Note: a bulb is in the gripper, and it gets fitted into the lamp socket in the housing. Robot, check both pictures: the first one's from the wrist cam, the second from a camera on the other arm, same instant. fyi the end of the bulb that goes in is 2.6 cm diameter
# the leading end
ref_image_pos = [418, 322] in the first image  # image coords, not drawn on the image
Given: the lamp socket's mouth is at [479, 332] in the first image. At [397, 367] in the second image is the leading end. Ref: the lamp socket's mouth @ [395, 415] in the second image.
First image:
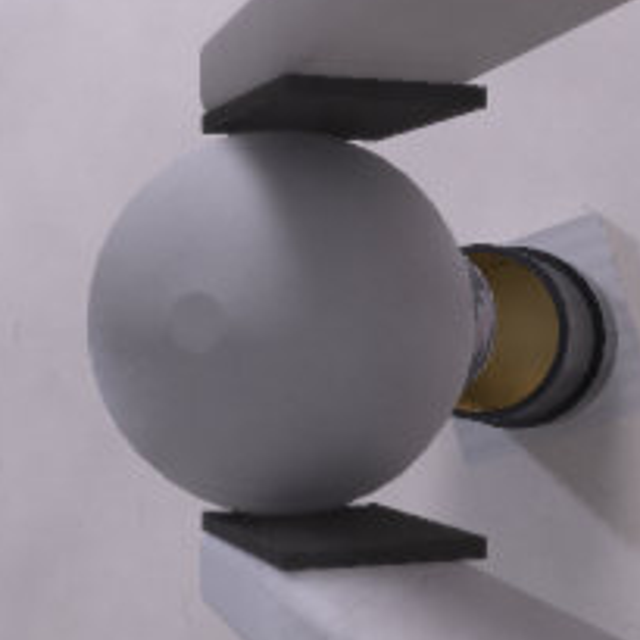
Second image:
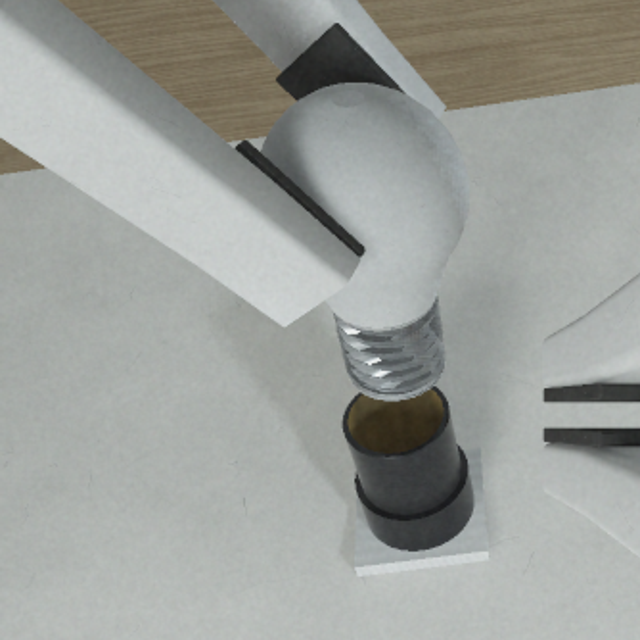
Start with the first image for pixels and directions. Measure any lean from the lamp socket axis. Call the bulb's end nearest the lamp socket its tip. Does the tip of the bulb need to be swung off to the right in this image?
No.
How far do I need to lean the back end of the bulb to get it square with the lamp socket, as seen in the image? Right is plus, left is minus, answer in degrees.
2°
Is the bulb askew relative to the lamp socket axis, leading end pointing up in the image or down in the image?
Up
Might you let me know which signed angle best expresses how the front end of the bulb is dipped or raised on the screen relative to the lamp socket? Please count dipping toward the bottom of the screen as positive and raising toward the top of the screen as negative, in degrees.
-2°
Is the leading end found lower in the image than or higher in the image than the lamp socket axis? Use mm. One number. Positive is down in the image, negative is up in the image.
-1
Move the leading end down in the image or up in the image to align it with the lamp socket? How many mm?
1 mm down
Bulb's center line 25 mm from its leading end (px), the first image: [364, 322]
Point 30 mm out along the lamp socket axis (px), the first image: [433, 324]
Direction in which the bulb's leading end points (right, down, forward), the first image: [0.37, 0.00, 0.93]
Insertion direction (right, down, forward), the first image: [0.34, 0.04, 0.94]
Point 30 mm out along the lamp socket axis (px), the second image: [375, 340]
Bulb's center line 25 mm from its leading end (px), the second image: [384, 294]
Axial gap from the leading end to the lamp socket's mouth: 21 mm
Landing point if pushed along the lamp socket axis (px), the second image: [410, 419]
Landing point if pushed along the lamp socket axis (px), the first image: [452, 327]
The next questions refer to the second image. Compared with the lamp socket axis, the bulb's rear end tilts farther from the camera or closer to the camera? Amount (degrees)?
1° farther
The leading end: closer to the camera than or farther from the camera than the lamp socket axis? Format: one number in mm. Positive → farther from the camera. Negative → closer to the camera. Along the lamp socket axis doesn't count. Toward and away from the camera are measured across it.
-3
